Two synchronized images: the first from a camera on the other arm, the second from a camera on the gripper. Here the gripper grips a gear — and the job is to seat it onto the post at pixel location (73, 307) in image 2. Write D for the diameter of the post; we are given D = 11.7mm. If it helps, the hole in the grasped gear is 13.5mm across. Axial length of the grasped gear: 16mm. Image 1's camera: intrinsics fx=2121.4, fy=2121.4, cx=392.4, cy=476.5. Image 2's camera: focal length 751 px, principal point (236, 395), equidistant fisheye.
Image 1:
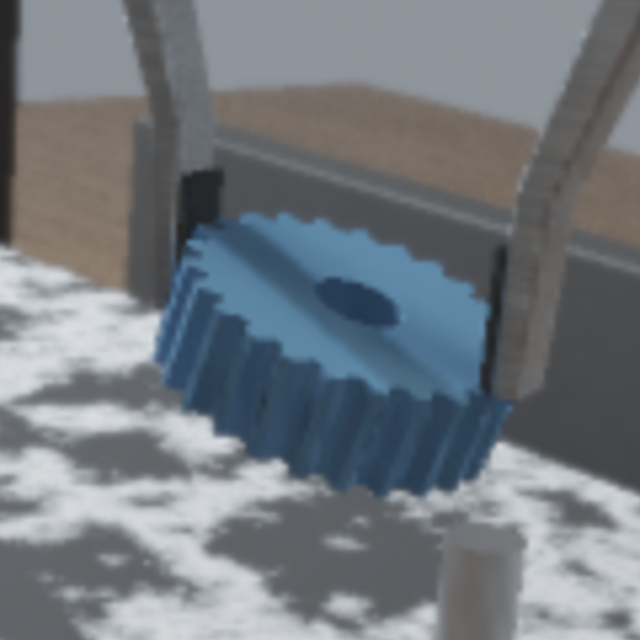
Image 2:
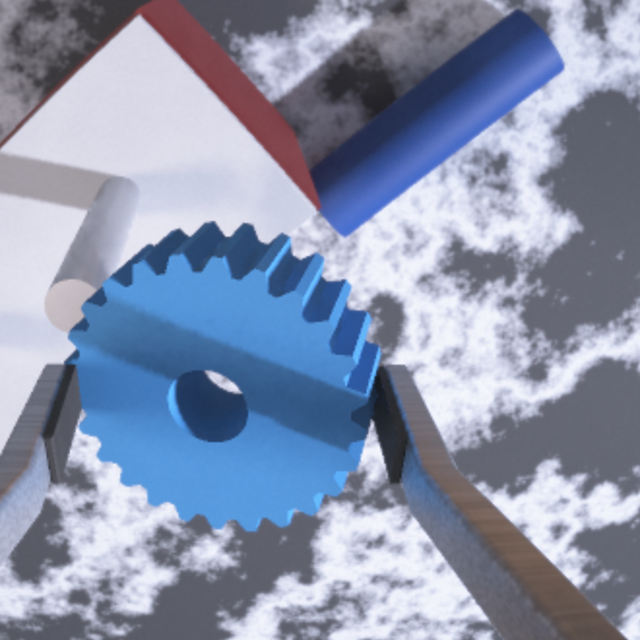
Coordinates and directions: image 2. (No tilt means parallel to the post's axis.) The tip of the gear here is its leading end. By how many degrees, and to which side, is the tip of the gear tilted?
17° to the right
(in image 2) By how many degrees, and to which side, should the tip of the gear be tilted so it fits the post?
17° to the left
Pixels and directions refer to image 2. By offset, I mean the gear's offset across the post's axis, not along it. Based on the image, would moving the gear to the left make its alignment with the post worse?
No
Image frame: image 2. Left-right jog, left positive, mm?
31.0 mm
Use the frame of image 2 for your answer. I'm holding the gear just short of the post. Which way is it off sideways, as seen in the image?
Right.
